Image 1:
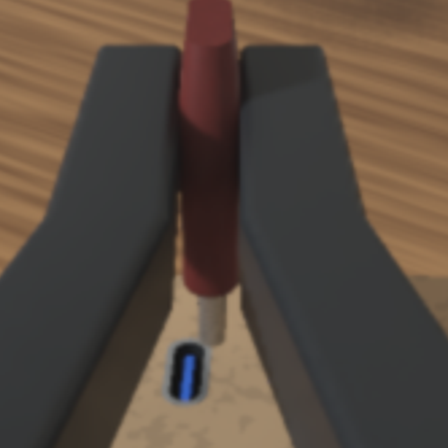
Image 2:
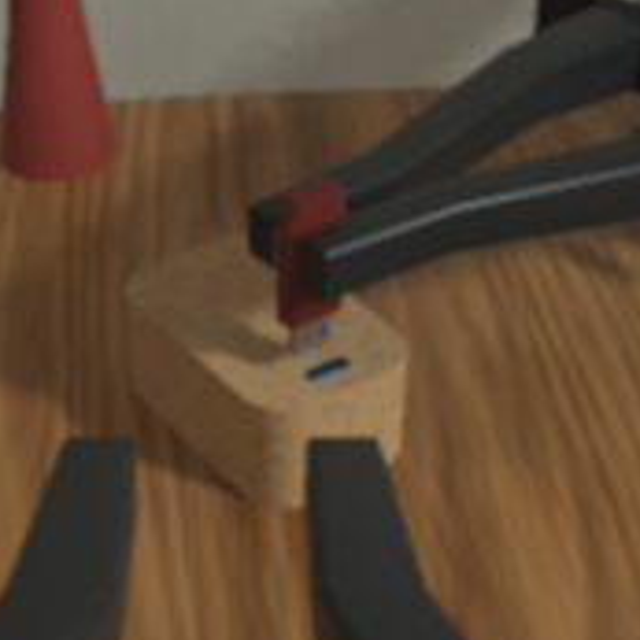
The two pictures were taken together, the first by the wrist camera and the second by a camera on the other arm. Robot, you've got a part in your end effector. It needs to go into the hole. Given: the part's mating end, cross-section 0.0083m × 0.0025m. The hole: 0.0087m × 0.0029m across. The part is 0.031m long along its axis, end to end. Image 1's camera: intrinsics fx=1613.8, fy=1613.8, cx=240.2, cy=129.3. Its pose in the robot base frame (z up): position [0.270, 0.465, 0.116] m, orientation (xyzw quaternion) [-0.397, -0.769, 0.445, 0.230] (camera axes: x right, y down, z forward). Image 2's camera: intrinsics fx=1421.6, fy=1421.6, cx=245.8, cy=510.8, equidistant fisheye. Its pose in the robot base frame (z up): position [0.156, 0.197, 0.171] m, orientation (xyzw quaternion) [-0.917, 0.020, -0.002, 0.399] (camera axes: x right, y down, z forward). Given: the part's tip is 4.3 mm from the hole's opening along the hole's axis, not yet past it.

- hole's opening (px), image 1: [187, 371]
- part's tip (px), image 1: [212, 321]
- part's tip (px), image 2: [309, 346]
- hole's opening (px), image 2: [326, 368]
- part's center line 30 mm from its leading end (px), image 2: [312, 194]
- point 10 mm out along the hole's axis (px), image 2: [328, 321]
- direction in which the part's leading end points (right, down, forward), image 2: [0.01, 0.73, 0.68]
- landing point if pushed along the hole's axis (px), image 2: [309, 366]
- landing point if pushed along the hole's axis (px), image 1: [213, 358]
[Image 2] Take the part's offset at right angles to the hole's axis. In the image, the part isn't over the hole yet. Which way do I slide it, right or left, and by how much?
Right, 3 mm
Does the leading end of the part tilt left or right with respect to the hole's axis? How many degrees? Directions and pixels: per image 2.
0.0 deg
